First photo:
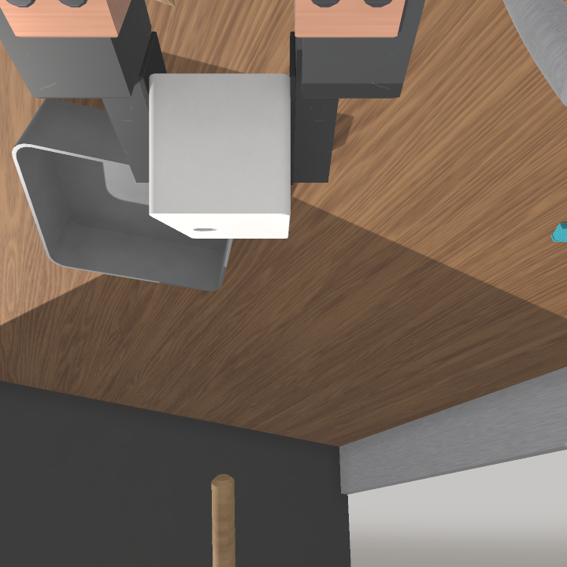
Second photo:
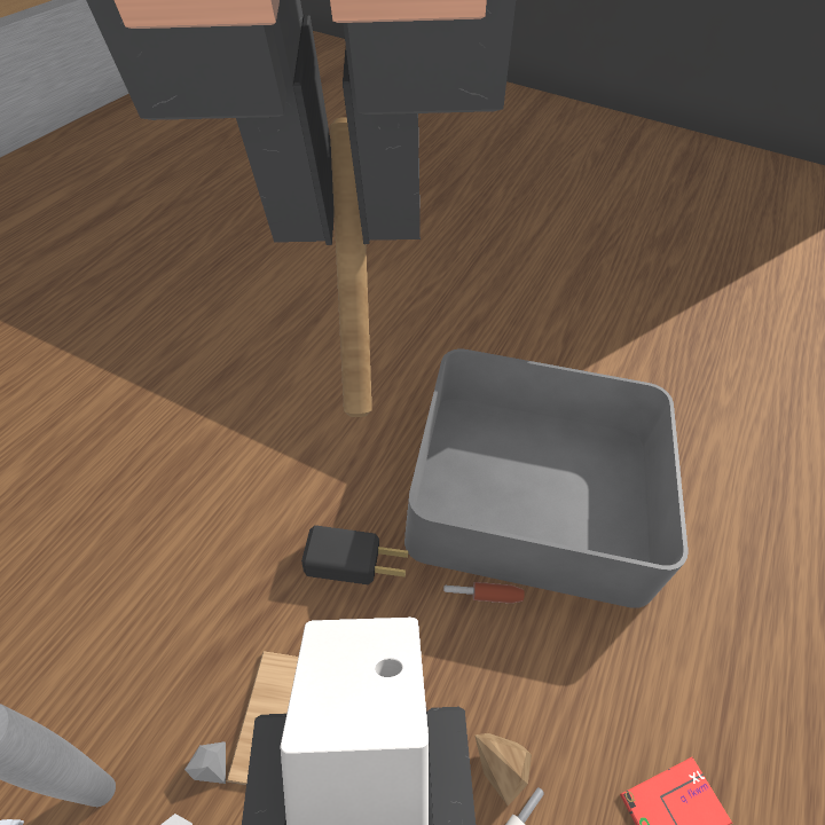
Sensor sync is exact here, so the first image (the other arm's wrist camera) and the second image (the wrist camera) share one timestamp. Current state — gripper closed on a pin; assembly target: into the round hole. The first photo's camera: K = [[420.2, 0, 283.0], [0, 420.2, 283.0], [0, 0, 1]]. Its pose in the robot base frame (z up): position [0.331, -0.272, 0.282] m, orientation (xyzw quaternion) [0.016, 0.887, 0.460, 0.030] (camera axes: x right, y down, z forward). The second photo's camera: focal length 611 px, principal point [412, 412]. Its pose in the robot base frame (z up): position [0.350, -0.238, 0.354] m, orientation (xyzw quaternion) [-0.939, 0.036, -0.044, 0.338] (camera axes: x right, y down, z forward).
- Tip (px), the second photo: [358, 415]
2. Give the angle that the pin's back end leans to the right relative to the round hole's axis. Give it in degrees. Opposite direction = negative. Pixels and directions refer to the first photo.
1
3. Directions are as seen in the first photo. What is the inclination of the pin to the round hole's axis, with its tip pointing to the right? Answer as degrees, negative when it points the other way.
-1
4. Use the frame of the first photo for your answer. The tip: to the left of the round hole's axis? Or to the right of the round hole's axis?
Right
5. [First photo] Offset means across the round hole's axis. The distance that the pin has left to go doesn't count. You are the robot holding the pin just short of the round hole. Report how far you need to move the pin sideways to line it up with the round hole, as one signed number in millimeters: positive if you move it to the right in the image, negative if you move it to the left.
-4.1 mm
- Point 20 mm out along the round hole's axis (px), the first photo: [206, 309]
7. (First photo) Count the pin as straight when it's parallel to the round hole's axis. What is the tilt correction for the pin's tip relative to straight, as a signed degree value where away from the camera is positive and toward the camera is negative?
+2°
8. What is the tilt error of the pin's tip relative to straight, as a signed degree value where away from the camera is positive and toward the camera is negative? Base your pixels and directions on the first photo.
-2°
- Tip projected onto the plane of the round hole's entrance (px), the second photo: [366, 679]
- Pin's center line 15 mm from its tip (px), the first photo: [223, 538]
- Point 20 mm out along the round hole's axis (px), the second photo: [386, 588]
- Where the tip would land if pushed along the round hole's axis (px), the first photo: [223, 227]
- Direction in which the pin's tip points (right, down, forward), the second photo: [0.02, 0.97, 0.24]
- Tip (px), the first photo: [222, 477]
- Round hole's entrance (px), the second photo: [388, 667]
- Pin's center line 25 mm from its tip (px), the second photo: [352, 282]
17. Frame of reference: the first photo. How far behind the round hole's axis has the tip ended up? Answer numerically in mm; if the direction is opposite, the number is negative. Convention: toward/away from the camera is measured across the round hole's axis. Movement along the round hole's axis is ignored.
-4.5
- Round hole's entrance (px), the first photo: [206, 230]
